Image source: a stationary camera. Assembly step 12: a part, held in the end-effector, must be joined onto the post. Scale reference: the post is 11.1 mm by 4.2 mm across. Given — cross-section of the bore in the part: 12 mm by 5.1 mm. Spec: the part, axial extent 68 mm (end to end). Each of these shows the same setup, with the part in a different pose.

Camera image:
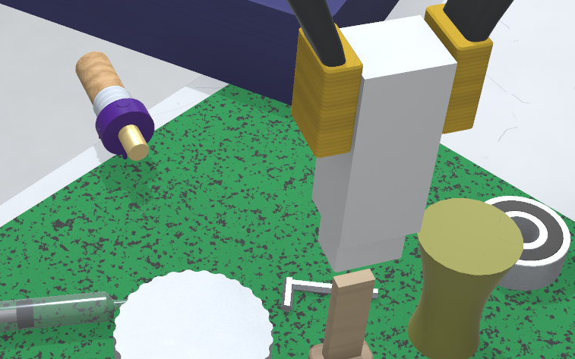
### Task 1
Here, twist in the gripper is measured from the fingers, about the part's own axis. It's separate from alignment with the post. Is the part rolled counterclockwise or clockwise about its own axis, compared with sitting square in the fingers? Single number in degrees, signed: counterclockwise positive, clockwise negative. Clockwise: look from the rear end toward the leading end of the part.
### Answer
0

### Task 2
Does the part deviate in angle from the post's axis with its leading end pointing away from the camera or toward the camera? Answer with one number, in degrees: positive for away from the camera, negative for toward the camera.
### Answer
0

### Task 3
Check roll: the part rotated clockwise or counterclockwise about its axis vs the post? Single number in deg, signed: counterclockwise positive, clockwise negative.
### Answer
0

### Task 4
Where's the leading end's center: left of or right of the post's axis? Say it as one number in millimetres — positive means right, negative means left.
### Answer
0.0
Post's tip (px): (354, 278)

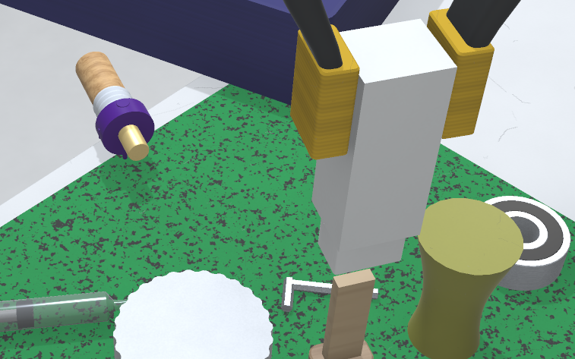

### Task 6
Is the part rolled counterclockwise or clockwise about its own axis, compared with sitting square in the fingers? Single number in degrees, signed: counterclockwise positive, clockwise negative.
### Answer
+2

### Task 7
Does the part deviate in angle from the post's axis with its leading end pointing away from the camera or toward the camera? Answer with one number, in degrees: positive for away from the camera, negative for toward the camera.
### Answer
0

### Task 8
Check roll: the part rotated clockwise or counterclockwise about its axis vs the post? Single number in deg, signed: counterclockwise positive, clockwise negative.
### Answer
0

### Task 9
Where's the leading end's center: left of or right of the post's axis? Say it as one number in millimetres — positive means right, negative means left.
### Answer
+0.1
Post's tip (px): (354, 278)

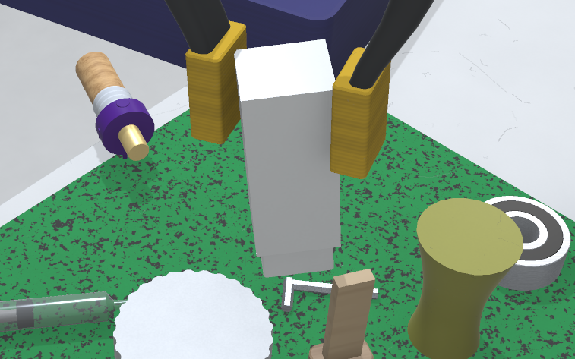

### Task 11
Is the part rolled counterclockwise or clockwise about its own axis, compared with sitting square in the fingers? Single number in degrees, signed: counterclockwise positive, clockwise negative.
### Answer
+28

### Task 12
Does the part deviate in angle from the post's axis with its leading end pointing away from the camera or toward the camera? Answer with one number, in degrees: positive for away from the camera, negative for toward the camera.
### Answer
+3

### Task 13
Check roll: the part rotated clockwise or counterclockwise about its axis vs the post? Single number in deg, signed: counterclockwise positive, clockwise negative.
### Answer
-13

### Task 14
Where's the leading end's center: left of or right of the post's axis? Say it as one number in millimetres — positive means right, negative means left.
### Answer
-16.9
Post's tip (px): (354, 278)

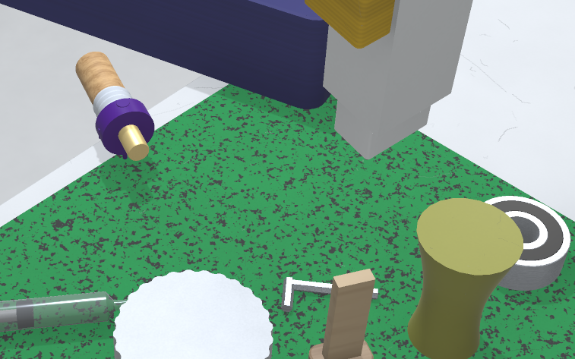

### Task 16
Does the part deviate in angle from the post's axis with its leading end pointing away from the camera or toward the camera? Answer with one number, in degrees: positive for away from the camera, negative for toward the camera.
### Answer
+9

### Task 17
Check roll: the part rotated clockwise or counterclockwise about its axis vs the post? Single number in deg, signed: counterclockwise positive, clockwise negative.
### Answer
+19

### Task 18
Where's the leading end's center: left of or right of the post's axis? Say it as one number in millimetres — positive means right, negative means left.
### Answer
+0.1
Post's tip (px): (354, 278)
